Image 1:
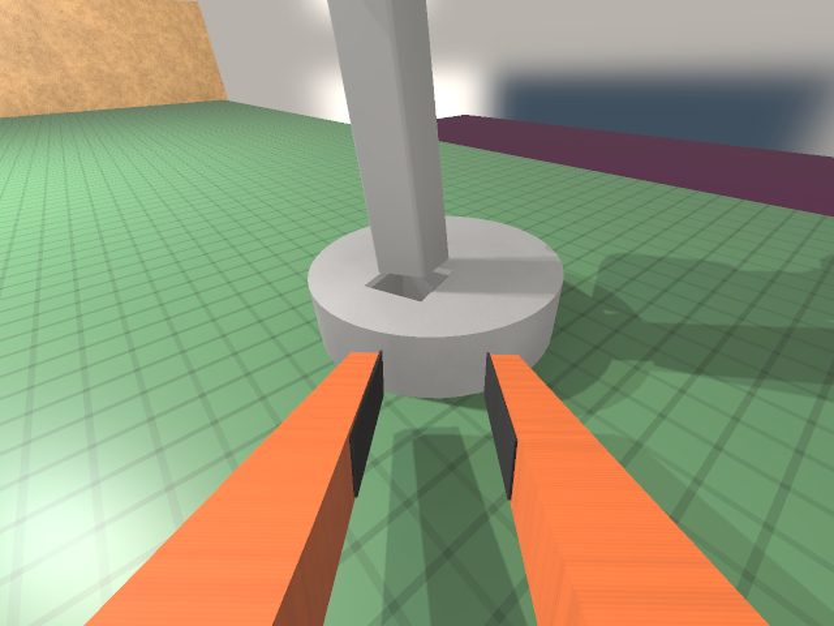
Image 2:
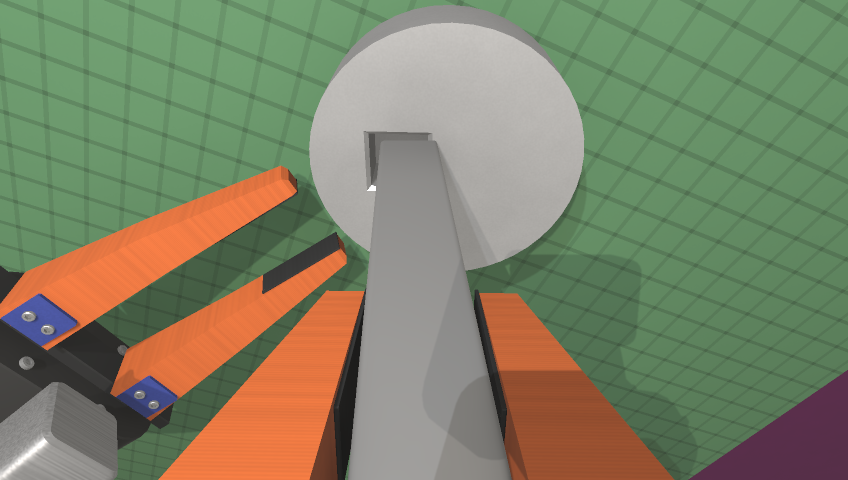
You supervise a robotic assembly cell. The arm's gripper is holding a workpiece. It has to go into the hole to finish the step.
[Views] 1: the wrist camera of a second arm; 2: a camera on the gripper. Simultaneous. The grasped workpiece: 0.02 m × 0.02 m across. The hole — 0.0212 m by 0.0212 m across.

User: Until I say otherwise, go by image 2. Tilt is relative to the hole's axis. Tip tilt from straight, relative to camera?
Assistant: 8° away from the camera.
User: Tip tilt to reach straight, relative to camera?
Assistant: 8° toward the camera.
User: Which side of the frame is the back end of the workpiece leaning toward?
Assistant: Right
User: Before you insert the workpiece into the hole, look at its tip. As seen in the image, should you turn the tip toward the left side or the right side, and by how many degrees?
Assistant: The right side, 3 degrees
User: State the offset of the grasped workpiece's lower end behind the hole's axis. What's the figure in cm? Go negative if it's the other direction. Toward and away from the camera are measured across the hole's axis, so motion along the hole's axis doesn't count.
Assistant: -0.06
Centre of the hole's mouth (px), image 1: (409,278)
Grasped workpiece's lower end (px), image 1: (414,264)
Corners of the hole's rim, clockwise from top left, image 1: (369,285), (400,260), (448,271), (420,298)
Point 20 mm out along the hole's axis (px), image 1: (406,226)
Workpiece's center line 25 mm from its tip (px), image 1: (404,195)
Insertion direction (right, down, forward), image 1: [0.02, 0.81, 0.59]
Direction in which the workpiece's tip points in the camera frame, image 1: [0.11, 0.87, 0.49]
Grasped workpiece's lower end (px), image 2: (408,167)
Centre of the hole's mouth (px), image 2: (398,163)
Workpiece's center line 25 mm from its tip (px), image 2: (410,195)
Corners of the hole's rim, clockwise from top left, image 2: (368,135), (428,136), (426,189), (370,187)
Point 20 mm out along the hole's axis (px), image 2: (394,191)
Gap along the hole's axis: 0.37 cm
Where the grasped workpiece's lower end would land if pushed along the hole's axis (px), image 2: (409,162)
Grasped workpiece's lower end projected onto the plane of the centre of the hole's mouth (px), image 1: (414,273)
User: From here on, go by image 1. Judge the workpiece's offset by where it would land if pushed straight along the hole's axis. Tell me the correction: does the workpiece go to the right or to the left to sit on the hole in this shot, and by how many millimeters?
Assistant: To the left, 2.0 millimeters
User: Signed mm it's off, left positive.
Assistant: -2.0 mm
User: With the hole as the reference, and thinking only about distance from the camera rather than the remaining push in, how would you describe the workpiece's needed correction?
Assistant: Closer to the camera
